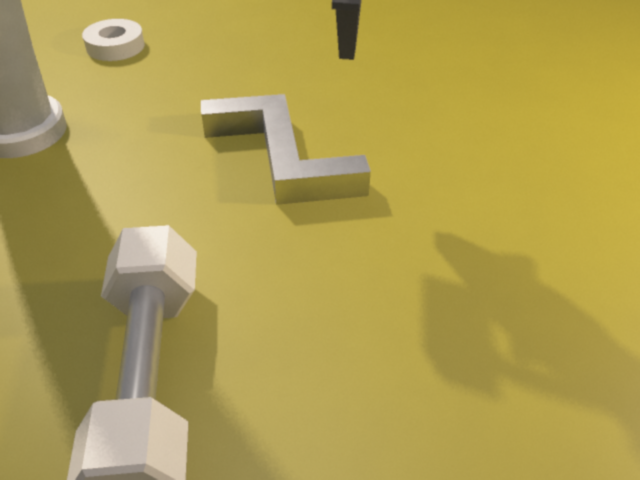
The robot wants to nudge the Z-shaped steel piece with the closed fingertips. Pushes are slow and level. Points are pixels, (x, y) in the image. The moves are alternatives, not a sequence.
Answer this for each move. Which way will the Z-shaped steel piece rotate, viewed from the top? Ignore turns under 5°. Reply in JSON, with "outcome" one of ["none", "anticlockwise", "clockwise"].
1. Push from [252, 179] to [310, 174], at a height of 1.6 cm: {"outcome": "anticlockwise"}
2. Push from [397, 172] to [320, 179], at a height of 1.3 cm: {"outcome": "clockwise"}
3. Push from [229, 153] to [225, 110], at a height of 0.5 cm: {"outcome": "clockwise"}
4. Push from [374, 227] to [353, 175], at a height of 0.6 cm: {"outcome": "anticlockwise"}
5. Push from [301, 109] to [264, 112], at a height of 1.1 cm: {"outcome": "anticlockwise"}
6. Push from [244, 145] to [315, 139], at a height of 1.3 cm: {"outcome": "clockwise"}
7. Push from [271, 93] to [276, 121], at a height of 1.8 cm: {"outcome": "none"}
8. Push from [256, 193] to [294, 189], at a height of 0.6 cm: {"outcome": "anticlockwise"}
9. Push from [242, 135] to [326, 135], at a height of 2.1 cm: {"outcome": "clockwise"}
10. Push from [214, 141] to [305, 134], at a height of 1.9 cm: {"outcome": "clockwise"}
